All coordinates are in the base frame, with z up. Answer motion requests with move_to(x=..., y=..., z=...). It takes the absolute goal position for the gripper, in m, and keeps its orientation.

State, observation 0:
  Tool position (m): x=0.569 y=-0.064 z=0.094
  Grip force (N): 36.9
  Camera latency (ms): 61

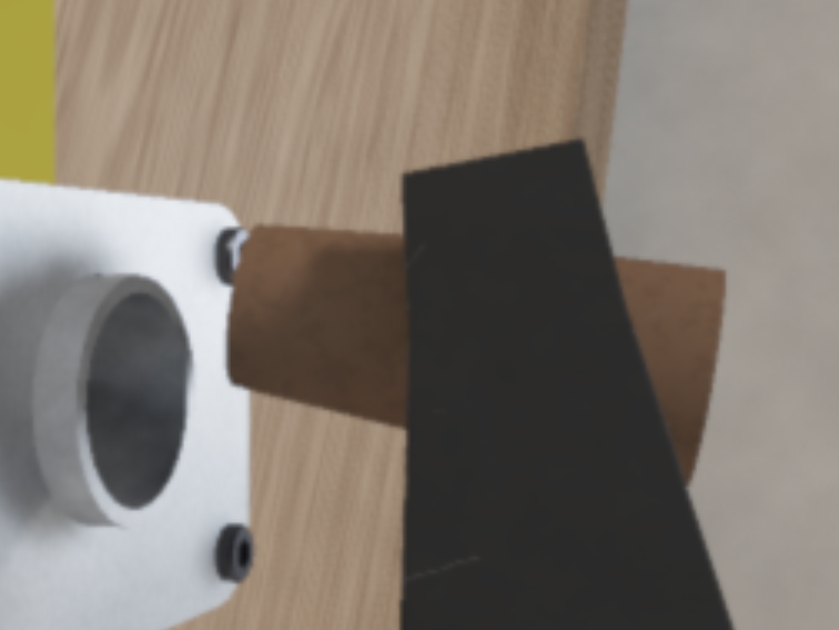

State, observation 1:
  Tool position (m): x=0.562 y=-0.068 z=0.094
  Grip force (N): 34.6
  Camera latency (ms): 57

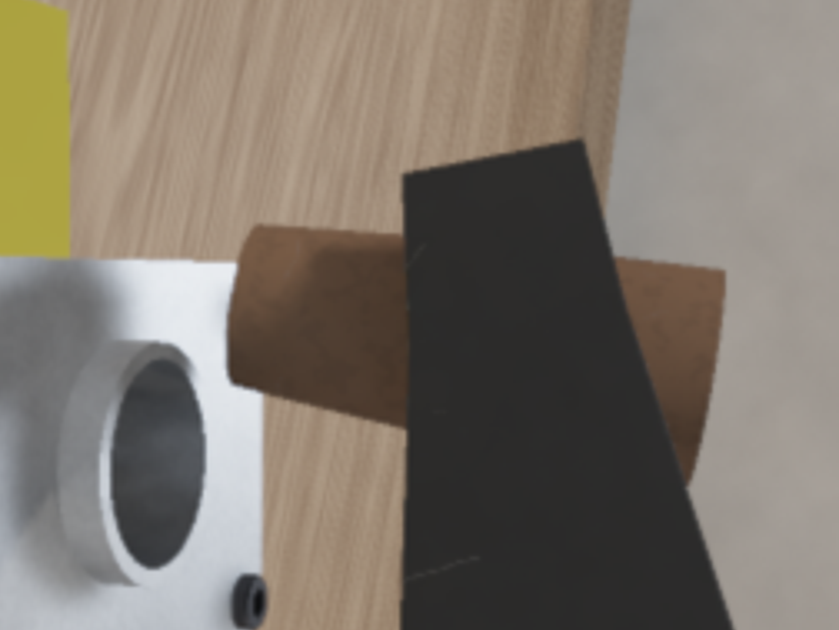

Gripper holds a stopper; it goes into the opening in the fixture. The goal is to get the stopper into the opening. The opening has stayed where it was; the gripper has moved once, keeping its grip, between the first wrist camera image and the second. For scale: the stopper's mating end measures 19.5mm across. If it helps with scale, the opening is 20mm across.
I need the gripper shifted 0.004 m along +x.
move_to(x=0.566, y=-0.068, z=0.094)

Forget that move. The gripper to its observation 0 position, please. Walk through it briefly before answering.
Now at x=0.562 y=-0.068 z=0.094
Move by x=0.007 y=0.004 z=0.000
x: 0.562 + 0.007 = 0.569
y: -0.068 + 0.004 = -0.064
z: 0.094 + 0.000 = 0.094
Final answer: move_to(x=0.569, y=-0.064, z=0.094)
